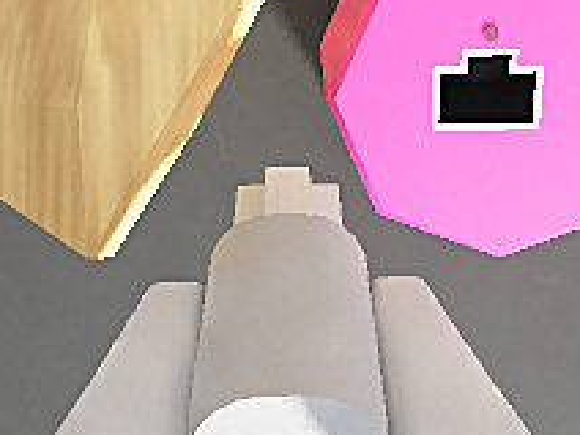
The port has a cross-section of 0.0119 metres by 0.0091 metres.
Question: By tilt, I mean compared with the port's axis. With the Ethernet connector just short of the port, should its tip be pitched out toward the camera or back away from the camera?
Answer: Out toward the camera
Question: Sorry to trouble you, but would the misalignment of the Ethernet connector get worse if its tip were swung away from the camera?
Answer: Yes
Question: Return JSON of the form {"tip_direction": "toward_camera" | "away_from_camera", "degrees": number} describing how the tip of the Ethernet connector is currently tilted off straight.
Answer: {"tip_direction": "away_from_camera", "degrees": 2.1}
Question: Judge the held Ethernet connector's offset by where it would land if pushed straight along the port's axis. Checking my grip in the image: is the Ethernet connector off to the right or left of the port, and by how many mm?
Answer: Left, 26.1 mm
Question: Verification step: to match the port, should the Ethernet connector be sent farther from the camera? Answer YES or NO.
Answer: NO
